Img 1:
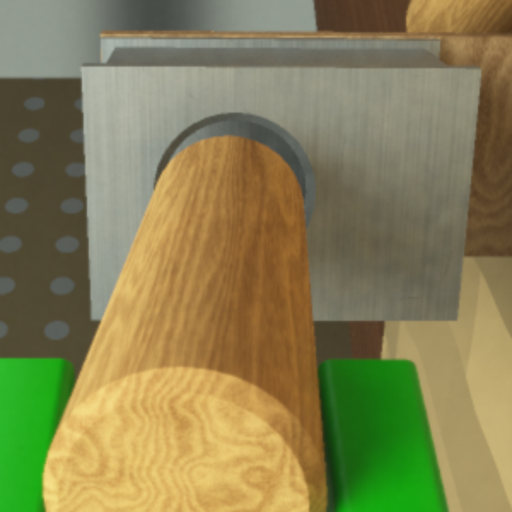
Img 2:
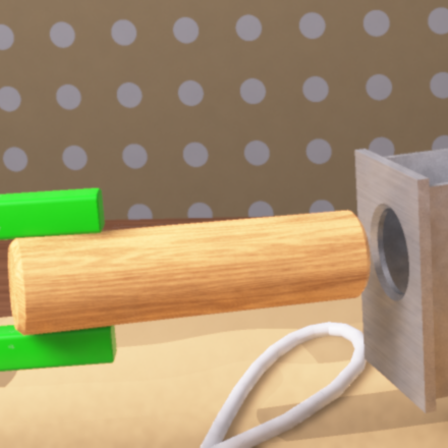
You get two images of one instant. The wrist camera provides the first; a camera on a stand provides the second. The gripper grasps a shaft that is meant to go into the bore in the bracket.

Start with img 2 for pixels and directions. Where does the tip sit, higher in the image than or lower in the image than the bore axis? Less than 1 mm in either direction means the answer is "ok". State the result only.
higher

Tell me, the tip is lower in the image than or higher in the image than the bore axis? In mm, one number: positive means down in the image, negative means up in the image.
-1.3

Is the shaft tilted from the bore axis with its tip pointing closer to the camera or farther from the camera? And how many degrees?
1 degree farther

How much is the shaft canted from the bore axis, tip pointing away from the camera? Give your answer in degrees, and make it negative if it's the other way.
1

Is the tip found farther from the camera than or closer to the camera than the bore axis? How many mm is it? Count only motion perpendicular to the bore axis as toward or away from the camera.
0.9 mm closer

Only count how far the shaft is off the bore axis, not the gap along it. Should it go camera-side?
No.

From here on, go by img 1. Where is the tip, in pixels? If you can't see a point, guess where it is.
(228, 208)

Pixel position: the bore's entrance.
(234, 194)

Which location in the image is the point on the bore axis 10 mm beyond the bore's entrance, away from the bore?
(235, 206)

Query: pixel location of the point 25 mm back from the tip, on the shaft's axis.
(222, 245)

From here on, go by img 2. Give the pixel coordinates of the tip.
(355, 253)

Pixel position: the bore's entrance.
(389, 252)

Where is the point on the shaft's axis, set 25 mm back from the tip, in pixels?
(288, 260)

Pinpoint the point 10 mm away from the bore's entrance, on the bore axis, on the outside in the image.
(363, 256)

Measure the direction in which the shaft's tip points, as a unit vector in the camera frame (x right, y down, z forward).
[0.93, -0.07, 0.36]

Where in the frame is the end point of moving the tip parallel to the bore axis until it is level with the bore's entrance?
(389, 248)

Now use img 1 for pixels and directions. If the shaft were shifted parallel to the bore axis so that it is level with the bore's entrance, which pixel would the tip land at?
(227, 192)

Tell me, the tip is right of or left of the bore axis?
left

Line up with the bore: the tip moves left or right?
right
